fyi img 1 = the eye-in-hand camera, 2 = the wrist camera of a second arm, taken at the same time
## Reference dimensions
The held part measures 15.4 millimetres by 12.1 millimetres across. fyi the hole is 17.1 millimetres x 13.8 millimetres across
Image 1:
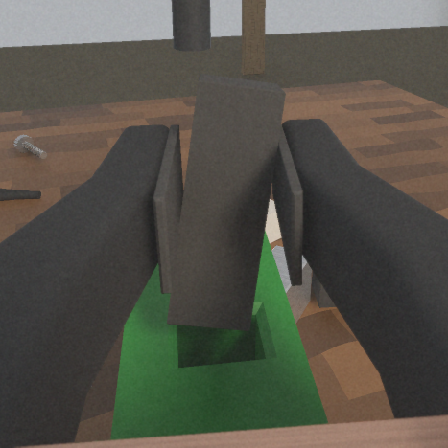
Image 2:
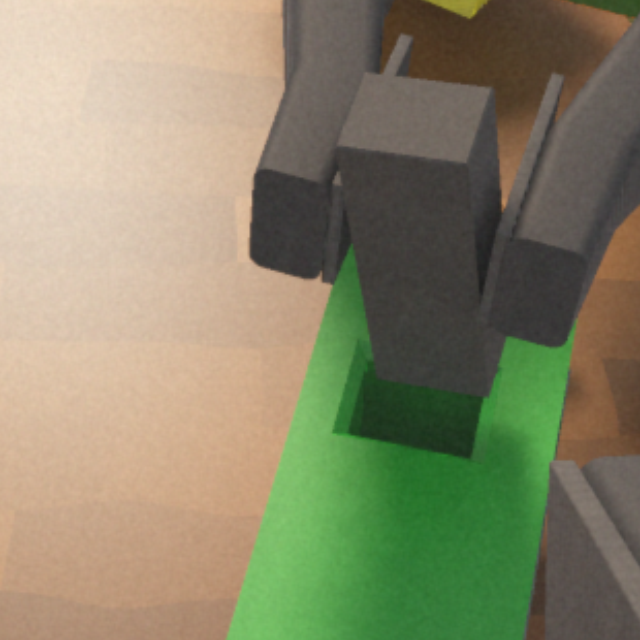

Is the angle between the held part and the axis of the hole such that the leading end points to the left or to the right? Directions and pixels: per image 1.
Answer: left

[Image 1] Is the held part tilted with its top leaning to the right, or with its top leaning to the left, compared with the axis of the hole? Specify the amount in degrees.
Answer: 8.1 deg right

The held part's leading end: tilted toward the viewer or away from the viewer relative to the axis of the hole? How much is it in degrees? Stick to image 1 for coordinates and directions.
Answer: 7.4 deg toward

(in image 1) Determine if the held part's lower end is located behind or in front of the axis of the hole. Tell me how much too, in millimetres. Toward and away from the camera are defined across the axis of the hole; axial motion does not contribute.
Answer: 3 mm in front

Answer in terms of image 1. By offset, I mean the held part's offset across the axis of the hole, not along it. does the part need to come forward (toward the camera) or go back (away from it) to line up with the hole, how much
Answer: back, 3 mm

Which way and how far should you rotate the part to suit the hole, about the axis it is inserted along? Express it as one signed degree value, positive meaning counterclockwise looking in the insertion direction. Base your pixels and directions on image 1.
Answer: +4.7°

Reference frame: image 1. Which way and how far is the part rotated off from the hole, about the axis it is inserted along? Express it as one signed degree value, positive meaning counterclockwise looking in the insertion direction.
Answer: -4.7°

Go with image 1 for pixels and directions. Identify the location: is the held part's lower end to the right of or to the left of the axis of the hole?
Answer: left

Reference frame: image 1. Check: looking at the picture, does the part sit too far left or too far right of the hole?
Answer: Too far left
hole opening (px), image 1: [219, 332]
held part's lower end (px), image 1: [208, 311]
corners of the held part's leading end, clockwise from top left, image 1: [171, 292], [245, 299], [249, 332], [166, 324]
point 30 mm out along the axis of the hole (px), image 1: [218, 199]
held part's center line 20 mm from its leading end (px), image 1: [222, 214]
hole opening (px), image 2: [419, 400]
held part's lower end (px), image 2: [444, 353]
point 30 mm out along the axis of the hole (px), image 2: [439, 246]
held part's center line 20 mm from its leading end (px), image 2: [432, 259]
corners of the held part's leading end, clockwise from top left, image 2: [401, 309], [510, 327], [489, 399], [377, 379]
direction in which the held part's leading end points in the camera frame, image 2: [0.13, 0.56, 0.82]
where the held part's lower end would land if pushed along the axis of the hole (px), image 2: [439, 388]
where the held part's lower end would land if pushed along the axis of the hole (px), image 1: [209, 342]

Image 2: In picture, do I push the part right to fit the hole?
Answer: No

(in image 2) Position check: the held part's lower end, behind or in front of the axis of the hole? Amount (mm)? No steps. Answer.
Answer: 3 mm behind

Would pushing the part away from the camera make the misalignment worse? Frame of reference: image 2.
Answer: Yes

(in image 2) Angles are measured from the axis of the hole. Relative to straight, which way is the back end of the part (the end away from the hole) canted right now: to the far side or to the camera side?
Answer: Camera side
